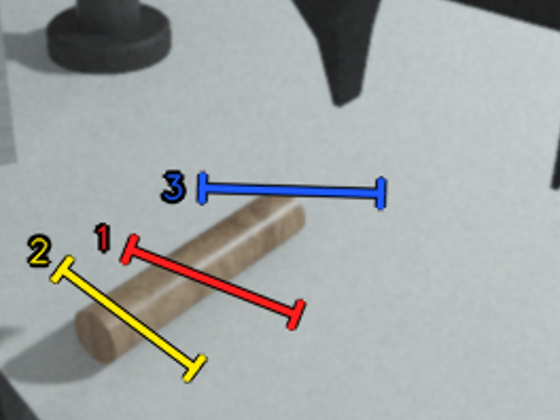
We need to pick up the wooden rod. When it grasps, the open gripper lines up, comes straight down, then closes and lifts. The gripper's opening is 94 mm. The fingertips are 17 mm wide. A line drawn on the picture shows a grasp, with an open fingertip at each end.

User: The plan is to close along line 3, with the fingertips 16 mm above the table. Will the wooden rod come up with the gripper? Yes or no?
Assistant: No
